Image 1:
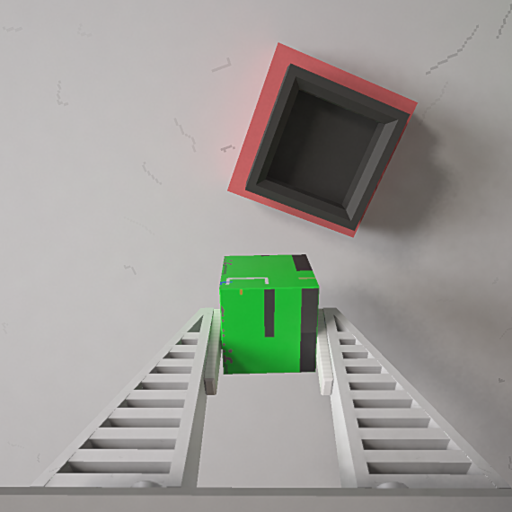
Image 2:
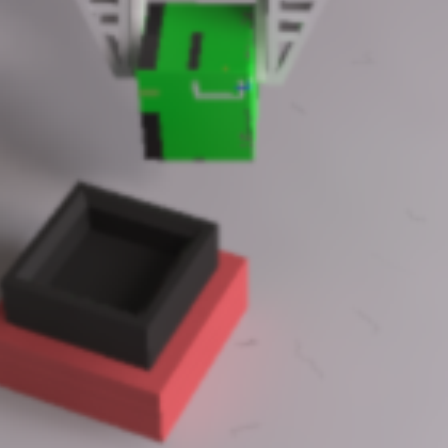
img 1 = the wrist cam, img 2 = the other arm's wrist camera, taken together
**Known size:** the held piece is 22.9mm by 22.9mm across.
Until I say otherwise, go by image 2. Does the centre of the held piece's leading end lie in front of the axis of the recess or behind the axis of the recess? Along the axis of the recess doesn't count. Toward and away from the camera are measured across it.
behind
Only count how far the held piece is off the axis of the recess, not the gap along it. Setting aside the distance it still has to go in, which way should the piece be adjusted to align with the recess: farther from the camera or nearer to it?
Nearer
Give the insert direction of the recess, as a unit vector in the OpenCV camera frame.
[0.01, 0.75, 0.66]
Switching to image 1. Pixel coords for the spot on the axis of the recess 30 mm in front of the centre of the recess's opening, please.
x=347, y=171
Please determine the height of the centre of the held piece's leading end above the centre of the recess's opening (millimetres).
0.7
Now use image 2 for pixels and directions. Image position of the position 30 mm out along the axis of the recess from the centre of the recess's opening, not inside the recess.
x=100, y=136
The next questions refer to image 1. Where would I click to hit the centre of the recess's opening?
x=325, y=153
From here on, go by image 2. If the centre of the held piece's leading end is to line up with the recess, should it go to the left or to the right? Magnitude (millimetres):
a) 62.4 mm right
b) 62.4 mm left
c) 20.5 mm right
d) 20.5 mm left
d
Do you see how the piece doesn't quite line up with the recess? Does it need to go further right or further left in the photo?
It needs to go further left.
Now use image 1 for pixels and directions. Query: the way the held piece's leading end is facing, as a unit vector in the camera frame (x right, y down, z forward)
[-0.03, -0.36, 0.93]
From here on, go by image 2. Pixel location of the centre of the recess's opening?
x=110, y=251
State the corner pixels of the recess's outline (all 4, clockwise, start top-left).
x=86, y=198, x=190, y=230, x=136, y=308, x=29, y=273
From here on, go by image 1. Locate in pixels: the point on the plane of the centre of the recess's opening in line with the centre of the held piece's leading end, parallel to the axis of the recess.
x=265, y=291
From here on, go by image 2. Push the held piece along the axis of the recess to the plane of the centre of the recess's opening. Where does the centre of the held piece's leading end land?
x=203, y=128
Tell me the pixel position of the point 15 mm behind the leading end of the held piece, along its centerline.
x=199, y=72
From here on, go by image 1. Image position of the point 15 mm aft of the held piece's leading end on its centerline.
x=267, y=314
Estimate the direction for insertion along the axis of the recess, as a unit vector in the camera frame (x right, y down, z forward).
[-0.01, -0.39, 0.92]
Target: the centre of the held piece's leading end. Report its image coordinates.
x=265, y=292
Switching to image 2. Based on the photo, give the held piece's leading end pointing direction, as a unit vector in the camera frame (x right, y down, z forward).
[0.04, 0.73, 0.68]
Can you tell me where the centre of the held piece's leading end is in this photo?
x=203, y=125
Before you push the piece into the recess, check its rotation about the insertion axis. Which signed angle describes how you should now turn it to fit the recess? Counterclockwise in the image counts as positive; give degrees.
-21°
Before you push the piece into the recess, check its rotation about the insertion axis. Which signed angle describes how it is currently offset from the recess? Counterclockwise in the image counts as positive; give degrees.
+21°
